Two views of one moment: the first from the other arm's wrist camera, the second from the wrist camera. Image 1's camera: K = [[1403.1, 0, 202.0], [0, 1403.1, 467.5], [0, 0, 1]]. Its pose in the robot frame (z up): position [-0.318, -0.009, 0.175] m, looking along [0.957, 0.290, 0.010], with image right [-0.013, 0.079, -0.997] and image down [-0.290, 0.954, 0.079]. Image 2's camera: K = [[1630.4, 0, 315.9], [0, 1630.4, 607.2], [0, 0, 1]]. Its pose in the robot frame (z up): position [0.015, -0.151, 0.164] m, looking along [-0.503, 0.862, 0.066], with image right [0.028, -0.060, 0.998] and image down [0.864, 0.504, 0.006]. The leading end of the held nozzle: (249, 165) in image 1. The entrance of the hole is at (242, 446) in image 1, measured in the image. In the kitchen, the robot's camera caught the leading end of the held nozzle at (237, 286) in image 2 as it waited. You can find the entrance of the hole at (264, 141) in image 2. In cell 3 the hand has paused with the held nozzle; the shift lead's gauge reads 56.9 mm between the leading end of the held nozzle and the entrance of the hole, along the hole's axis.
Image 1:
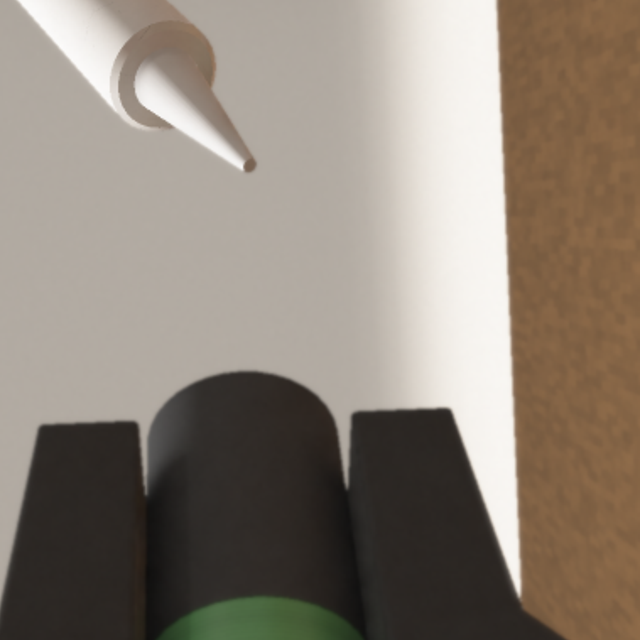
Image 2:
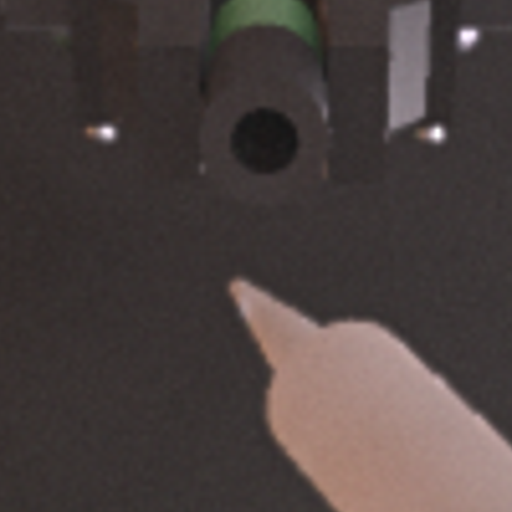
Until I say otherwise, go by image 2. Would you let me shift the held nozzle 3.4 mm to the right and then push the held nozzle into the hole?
No. Tilt the held nozzle's rear end 22.6° to the left, pivoting on its tip. Then make that move, and push it straight in.
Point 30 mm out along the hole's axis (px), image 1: (232, 282)
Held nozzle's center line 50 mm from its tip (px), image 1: (116, 29)
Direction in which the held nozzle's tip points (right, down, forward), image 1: [0.40, 0.59, -0.70]
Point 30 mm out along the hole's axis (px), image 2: (264, 211)
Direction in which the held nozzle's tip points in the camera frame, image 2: [-0.41, -0.54, 0.74]
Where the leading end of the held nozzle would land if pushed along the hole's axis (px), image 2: (242, 141)
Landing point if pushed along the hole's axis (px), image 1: (274, 444)

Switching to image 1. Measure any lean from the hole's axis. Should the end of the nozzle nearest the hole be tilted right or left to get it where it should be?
left

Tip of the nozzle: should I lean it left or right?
Left.
